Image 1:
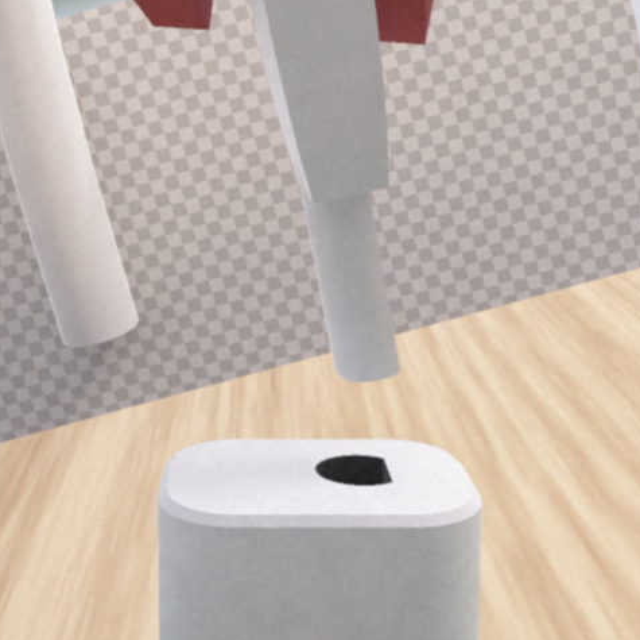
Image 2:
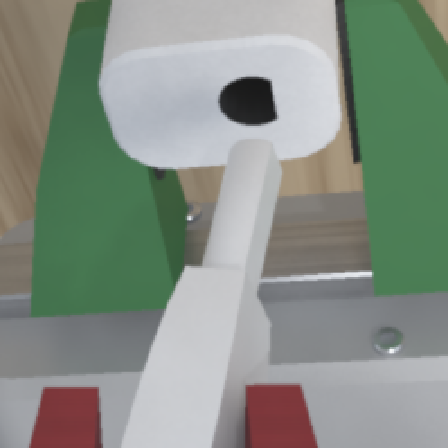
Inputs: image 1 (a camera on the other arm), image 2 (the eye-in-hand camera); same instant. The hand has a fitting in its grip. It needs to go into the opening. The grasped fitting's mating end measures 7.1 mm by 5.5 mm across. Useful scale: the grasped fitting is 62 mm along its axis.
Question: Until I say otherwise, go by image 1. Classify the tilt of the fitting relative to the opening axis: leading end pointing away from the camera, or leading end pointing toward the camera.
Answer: Away

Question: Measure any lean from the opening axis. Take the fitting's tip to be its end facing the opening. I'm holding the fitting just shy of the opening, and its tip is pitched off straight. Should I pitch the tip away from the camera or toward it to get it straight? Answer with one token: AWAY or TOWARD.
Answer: TOWARD

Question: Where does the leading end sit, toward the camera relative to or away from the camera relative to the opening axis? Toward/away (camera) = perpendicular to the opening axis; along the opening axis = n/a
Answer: Away

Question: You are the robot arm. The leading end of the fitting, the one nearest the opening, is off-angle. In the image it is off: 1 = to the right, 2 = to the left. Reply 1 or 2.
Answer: 1

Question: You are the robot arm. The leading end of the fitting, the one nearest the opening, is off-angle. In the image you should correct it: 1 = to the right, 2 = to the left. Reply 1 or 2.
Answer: 2
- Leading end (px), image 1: [372, 365]
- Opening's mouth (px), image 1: [359, 469]
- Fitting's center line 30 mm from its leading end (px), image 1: [314, 44]
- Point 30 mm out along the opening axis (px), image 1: [363, 143]
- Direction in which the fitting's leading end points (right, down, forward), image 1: [0.19, 0.95, 0.24]
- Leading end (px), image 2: [260, 155]
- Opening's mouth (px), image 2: [252, 101]
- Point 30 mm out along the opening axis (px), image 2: [247, 307]
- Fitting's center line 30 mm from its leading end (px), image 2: [205, 404]
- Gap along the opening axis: 9.6 mm
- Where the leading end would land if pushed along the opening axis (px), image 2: [261, 96]
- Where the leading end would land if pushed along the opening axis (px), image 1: [371, 466]

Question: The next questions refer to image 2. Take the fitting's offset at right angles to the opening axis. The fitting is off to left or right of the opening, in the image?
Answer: Right
